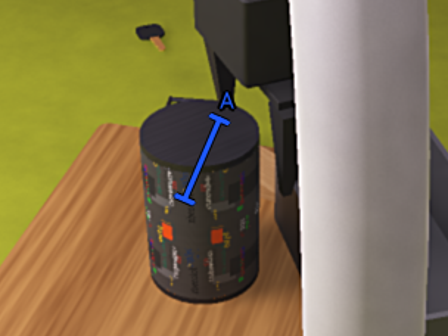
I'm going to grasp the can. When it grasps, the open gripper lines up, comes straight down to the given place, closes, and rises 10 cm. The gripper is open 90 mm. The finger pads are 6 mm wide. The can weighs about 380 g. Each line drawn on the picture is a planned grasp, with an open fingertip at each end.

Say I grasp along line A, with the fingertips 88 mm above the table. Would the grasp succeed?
Yes.
